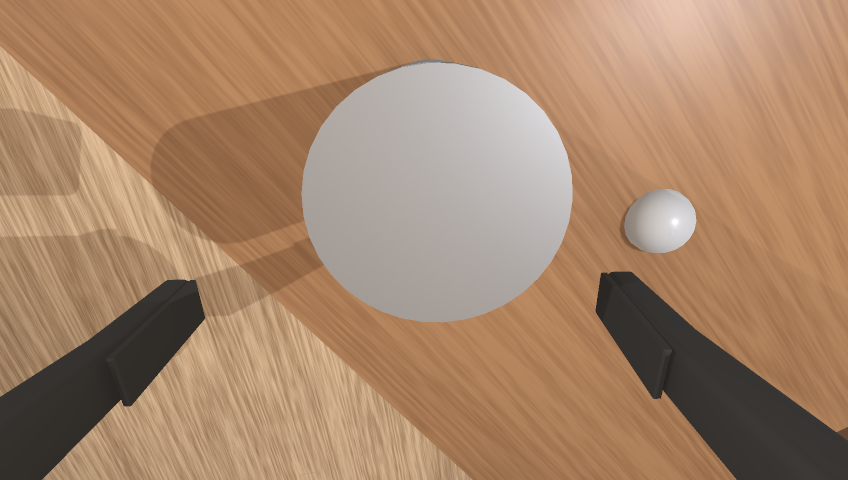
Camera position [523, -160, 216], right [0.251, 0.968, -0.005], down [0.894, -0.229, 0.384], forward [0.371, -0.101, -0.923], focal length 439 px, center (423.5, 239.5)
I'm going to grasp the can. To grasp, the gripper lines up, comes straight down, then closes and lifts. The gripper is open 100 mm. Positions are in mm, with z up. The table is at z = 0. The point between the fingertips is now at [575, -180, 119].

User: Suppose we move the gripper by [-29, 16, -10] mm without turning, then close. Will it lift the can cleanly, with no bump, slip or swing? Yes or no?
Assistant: Yes

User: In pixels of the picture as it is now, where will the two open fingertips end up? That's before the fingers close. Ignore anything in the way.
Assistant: [229, 165] and [638, 156]
